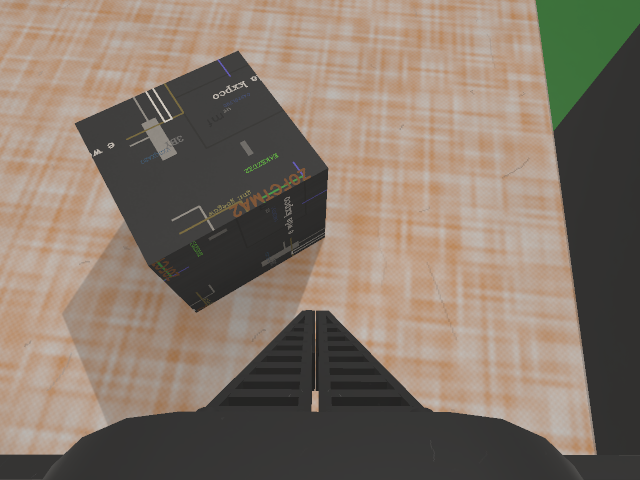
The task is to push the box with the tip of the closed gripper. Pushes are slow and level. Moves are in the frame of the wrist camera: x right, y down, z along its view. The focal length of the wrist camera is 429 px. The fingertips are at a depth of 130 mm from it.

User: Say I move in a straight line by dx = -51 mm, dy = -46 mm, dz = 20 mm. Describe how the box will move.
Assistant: It slides, and turns clockwise by about 30° (seen from above).

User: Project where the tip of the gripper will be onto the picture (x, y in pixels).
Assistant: [169, 184]

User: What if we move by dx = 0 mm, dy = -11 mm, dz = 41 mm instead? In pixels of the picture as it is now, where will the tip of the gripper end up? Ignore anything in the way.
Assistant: [316, 280]

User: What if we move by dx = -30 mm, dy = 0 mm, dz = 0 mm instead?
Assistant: [217, 329]

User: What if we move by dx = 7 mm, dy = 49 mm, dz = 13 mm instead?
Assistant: [336, 466]
